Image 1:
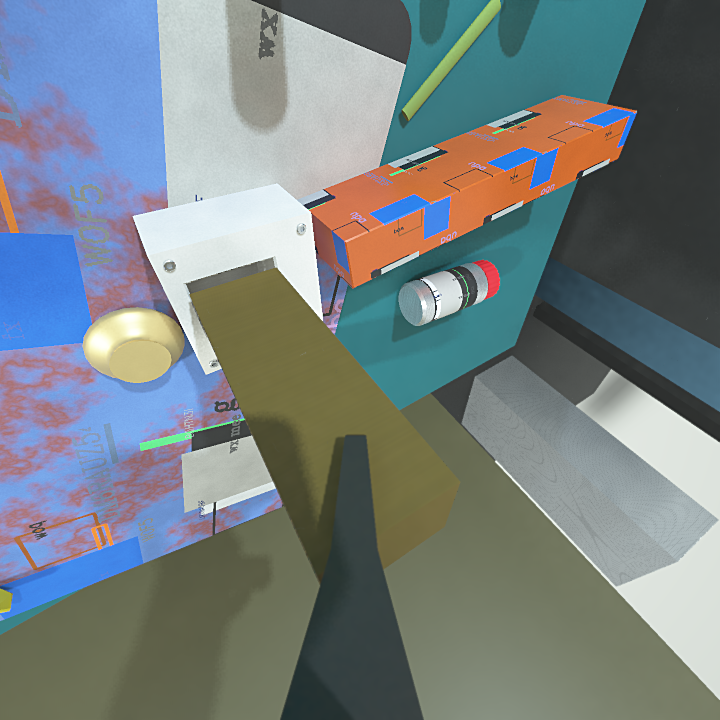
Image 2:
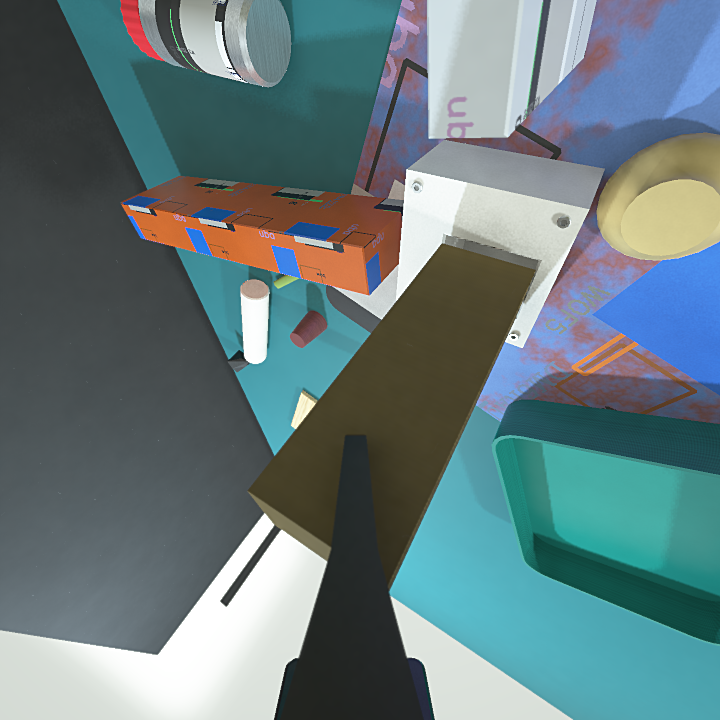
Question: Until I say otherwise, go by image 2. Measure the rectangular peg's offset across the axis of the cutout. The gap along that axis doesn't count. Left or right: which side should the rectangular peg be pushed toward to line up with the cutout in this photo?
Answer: left
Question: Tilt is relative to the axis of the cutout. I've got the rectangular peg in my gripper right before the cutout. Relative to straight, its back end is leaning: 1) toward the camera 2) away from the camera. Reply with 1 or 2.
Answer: 2
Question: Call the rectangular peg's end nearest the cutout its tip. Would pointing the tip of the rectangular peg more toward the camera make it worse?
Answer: Yes
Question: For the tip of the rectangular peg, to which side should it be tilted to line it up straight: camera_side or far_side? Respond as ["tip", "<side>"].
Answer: ["tip", "far_side"]
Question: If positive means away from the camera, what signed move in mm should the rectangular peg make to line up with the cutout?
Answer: +0.9 mm
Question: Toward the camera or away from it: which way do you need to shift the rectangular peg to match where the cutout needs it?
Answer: Away
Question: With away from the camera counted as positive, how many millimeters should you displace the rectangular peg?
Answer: 0.9 mm
